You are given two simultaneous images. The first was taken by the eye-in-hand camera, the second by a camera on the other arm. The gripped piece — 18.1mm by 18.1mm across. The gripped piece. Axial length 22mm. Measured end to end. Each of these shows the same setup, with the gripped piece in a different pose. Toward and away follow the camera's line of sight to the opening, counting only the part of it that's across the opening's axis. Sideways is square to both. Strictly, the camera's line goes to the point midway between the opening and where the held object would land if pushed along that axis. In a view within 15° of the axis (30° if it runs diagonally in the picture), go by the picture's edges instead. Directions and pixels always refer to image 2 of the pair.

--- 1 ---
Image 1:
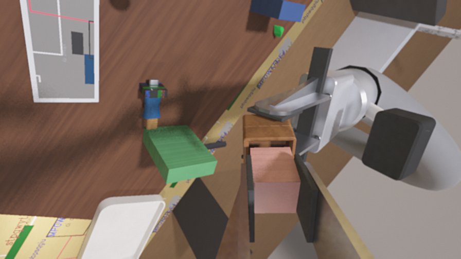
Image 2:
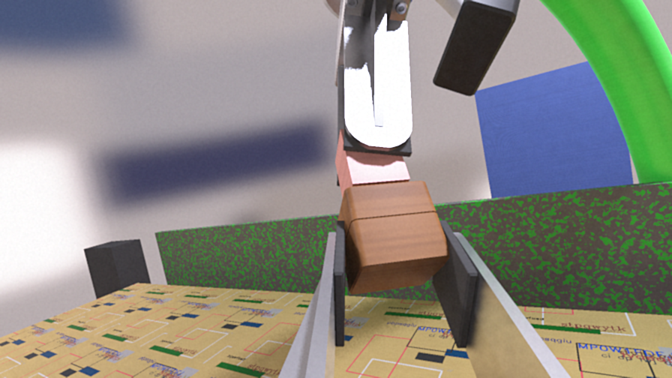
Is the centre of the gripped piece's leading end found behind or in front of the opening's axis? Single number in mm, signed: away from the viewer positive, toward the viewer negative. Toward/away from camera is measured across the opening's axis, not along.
0
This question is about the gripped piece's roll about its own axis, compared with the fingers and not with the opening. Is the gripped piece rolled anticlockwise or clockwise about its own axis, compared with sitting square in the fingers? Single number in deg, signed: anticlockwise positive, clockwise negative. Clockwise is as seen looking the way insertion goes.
0
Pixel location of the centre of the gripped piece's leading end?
[376, 197]

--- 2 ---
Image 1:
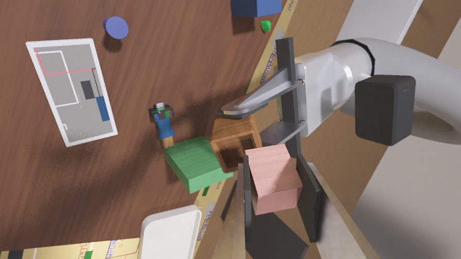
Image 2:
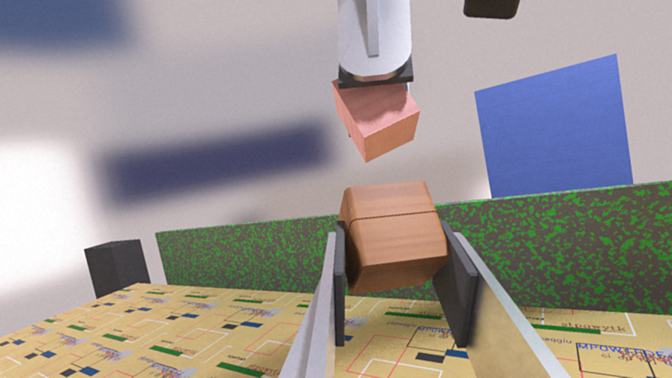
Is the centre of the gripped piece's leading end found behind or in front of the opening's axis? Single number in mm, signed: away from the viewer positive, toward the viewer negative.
-11
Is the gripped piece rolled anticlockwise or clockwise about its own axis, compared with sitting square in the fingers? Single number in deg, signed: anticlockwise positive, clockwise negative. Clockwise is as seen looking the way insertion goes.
-2
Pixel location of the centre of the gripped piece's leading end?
[391, 138]

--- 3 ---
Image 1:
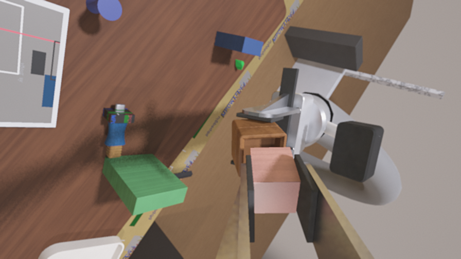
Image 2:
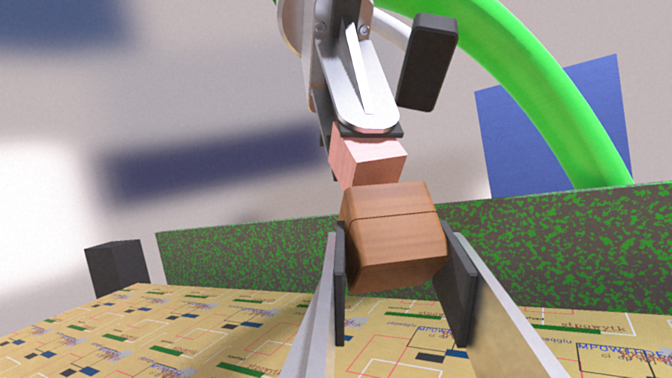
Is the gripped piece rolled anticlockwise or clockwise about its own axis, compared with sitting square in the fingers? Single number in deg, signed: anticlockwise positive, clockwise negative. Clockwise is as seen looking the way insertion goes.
0
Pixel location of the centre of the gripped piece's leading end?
[377, 179]

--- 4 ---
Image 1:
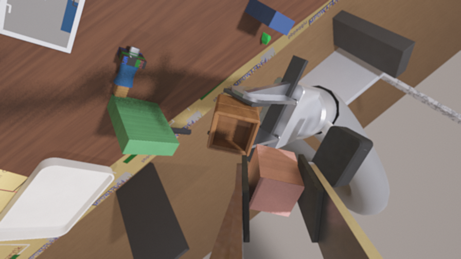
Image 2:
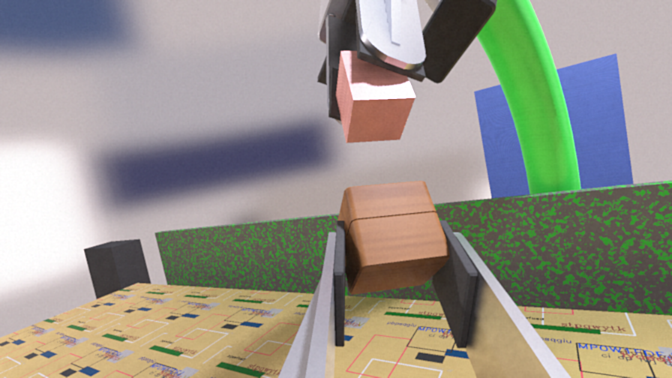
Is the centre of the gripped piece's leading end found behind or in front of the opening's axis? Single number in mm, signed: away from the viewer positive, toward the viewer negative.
-17
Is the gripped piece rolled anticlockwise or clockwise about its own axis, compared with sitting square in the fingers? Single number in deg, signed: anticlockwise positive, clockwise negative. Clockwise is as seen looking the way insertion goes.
-17
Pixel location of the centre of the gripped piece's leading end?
[378, 121]

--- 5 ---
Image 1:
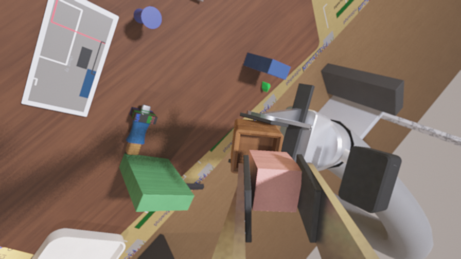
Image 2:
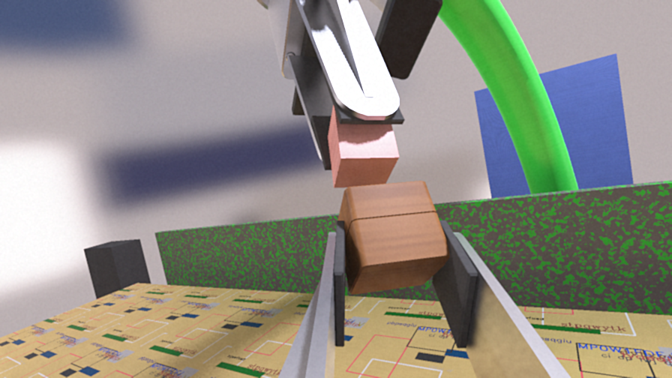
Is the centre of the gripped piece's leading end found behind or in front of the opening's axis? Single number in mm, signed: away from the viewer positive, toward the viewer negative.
-5
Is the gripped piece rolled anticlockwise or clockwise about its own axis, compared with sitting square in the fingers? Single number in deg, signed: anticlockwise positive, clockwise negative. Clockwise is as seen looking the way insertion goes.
-7
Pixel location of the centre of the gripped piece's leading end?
[364, 173]

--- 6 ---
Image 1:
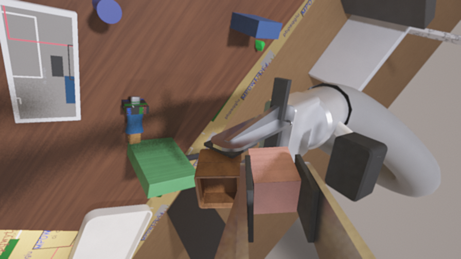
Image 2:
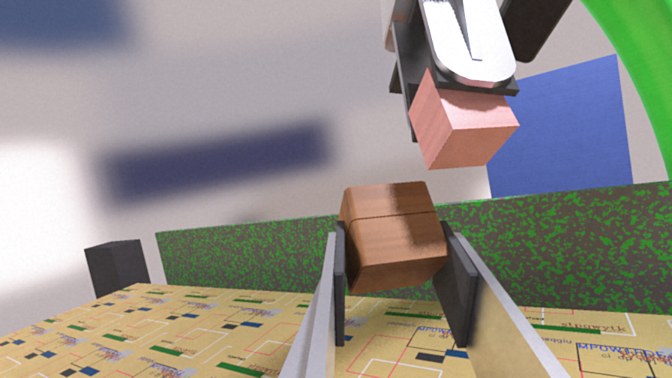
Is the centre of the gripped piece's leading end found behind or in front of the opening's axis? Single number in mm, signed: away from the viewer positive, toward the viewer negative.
-12
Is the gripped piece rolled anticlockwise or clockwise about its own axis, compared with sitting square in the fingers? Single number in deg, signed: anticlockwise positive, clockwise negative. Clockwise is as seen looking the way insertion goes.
0
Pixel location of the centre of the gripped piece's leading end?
[470, 149]
